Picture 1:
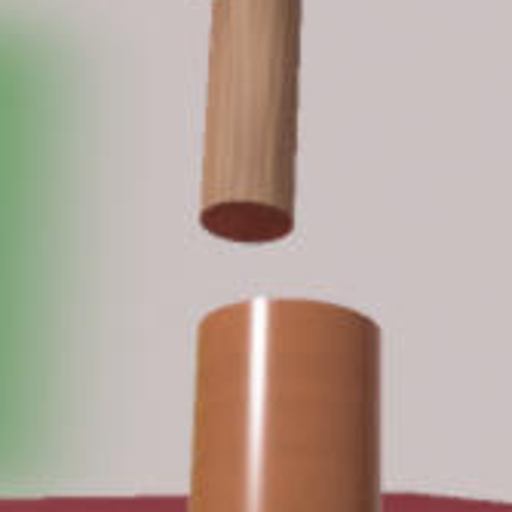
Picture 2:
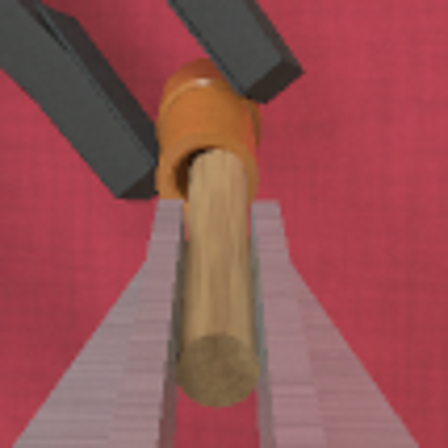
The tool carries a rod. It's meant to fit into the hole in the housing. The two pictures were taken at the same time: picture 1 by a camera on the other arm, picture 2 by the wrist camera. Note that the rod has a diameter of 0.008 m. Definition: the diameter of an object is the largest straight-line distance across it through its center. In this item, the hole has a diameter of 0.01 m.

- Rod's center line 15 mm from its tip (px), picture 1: [254, 69]
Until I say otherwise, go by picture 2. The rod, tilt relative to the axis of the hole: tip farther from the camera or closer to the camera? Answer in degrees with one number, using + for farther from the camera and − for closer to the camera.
-0.7
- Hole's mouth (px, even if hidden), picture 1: [290, 334]
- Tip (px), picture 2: [218, 176]
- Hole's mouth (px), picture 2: [207, 180]
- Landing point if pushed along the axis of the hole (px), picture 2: [218, 156]
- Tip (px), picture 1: [247, 222]
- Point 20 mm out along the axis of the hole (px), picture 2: [206, 228]
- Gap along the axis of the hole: 9.5 mm
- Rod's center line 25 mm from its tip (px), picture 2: [217, 244]
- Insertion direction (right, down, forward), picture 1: [0.00, 0.96, -0.29]
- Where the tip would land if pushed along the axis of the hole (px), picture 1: [243, 326]
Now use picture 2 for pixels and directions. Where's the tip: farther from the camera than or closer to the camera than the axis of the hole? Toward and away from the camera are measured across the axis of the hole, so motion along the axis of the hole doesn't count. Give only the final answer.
Closer
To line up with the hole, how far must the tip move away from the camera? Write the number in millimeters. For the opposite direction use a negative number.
3.9
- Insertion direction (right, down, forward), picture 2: [0.01, -0.26, 0.96]
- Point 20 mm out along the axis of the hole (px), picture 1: [295, 124]
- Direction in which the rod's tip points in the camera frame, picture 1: [-0.01, 0.95, -0.30]
